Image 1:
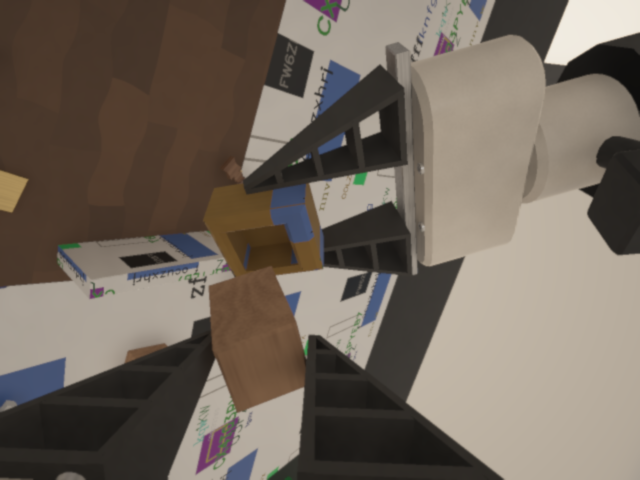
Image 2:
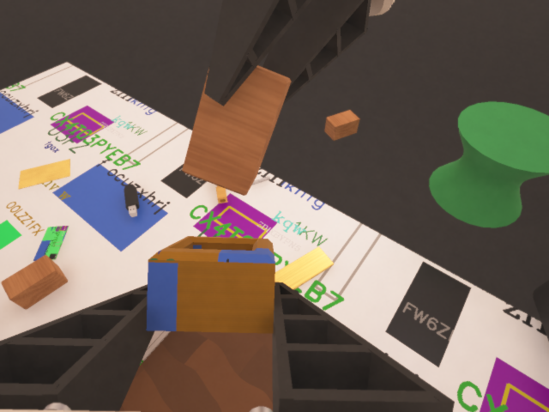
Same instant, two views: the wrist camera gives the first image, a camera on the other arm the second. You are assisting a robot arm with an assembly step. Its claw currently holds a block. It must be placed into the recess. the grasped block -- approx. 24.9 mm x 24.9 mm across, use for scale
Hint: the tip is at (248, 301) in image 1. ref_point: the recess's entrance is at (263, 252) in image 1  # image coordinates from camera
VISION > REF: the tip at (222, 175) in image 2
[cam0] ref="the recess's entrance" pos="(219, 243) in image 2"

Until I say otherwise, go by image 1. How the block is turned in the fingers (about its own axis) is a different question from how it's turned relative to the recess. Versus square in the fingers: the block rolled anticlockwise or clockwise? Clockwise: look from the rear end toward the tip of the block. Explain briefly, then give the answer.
Across its tip, its midline runs from (220, 310) to (276, 292)
Square in the fingers, that would run from (219, 304) to (276, 298)
So it's rolled about 14° anticlockwise
Answer: anticlockwise
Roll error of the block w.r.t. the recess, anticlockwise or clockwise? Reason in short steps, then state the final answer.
Across its tip, its midline runs from (220, 310) to (276, 292)
Matched to the recess, that would run from (220, 311) to (275, 290)
So it's rolled about 3° clockwise
Answer: clockwise
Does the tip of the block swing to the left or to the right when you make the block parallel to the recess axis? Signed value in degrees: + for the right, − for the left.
12
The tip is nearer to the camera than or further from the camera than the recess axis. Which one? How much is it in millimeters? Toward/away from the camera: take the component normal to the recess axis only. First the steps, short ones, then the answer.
Image 1: tip at (248, 301), recess at (263, 252)
Image 2: tip at (222, 175), recess at (219, 243)
Let g be the gap along the axis, d the offset away from image 1's camera, and s the offset to the right in image 1
s ≈ -2.6 mm
In image 1 it looks 20.2 mm out along the axis: 0.72 g + 0.69 d + 0.01 s = 20.2
In image 2 it looks 26.9 mm out along the axis: 0.99 g + 0.08 d - 0.13 s = 26.9
Solving: g = 26.7 mm, d = 1.4 mm
Answer: 1.4 mm further
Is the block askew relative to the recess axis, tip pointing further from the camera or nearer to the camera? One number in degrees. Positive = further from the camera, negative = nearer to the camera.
26
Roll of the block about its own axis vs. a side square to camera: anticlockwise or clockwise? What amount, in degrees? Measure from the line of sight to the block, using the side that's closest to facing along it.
3° anticlockwise
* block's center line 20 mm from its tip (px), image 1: (255, 328)
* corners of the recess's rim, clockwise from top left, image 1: (224, 235), (283, 227), (298, 267), (245, 274)
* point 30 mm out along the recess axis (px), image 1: (254, 306)
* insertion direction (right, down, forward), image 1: [0.00, -0.69, 0.72]
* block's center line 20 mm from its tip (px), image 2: (237, 128)
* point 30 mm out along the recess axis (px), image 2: (221, 166)
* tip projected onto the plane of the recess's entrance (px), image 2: (220, 241)
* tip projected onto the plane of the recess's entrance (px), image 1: (257, 253)
